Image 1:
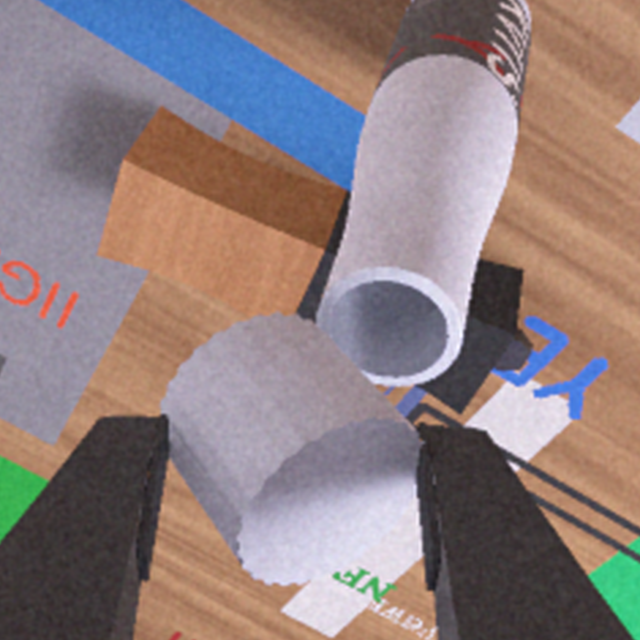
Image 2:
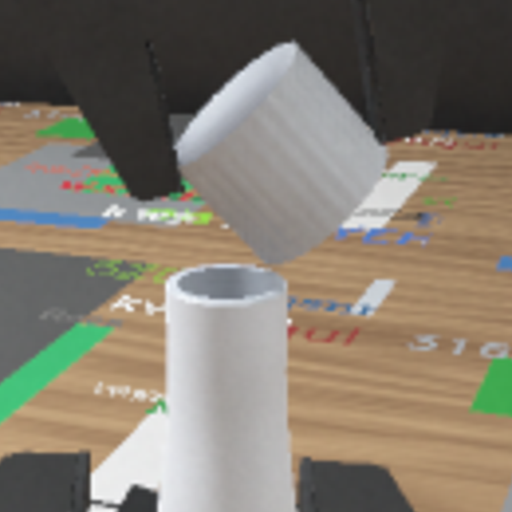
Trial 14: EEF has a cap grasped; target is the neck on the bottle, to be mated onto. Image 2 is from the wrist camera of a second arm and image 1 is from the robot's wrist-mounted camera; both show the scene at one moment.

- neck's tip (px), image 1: [388, 330]
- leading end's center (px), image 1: [248, 397]
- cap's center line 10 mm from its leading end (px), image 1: [294, 454]
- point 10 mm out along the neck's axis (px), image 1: [373, 388]
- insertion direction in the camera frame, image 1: [0.22, -0.66, 0.71]
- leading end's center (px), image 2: [323, 204]
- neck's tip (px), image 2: [226, 282]
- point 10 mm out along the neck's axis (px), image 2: [226, 207]
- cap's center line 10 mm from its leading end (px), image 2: [274, 150]
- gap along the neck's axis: 8.3 mm
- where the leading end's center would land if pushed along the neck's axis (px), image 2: [321, 265]
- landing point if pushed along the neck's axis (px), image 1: [266, 350]

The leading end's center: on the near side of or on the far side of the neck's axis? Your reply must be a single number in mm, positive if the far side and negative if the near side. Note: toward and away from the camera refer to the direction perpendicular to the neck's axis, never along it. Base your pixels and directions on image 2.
7.7

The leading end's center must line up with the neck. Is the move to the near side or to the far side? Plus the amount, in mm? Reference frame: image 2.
7.7 mm to the near side

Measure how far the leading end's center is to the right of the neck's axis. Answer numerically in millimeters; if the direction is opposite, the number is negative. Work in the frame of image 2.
12.5

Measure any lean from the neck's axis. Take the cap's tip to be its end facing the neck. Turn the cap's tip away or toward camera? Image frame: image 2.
toward

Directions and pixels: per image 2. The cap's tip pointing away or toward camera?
away

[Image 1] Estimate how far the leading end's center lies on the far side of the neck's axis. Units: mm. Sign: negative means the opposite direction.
8.2
